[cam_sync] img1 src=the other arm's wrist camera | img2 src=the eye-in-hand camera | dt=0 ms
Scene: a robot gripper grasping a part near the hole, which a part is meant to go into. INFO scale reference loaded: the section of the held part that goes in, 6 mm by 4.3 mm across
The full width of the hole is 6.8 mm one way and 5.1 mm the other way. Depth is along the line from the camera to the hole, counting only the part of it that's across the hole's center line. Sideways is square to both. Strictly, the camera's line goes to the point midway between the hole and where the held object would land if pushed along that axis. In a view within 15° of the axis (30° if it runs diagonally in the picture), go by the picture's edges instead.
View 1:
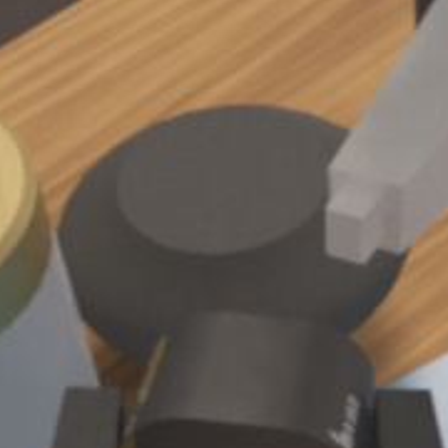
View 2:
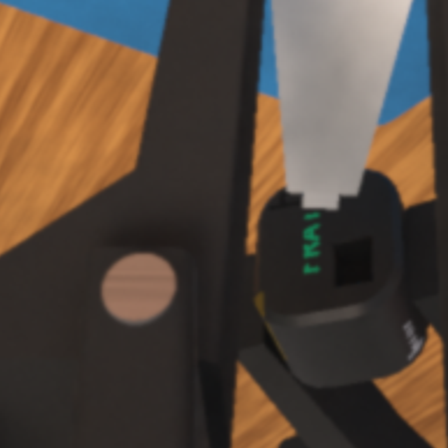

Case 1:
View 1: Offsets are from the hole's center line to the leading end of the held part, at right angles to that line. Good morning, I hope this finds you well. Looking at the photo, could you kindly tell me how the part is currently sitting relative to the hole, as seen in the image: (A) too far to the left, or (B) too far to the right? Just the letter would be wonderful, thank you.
B
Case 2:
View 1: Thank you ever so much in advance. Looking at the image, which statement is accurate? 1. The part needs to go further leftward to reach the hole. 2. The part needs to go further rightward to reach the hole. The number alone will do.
1
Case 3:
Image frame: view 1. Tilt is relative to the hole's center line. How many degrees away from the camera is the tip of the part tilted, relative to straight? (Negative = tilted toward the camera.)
6.3°
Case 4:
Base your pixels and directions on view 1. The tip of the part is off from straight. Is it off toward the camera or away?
away
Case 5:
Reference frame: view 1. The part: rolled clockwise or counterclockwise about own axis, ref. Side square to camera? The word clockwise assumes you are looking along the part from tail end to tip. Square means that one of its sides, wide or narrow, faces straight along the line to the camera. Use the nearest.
clockwise
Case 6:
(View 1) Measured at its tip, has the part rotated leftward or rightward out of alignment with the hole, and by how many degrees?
Leftward, 18.5°
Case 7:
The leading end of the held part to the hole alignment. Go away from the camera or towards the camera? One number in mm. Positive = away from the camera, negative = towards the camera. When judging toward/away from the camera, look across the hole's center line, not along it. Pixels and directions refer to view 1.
+3.5
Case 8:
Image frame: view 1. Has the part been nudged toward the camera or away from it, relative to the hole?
Toward it
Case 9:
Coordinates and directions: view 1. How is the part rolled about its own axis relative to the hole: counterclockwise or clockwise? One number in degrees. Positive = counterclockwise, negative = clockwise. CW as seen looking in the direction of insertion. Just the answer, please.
-1.7
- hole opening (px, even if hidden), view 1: (304, 381)
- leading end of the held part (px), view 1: (344, 236)
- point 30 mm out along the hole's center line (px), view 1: (341, 211)
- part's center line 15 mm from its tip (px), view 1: (404, 163)
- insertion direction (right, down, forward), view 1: [-0.16, 0.66, -0.74]
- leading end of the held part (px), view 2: (320, 188)
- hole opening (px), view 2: (352, 261)
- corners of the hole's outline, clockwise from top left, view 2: (334, 243), (370, 236), (371, 279), (334, 286)
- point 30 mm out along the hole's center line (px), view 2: (287, 116)
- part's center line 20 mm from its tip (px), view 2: (330, 84)
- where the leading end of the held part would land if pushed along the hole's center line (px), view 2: (362, 281)
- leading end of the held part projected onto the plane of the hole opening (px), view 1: (319, 354)
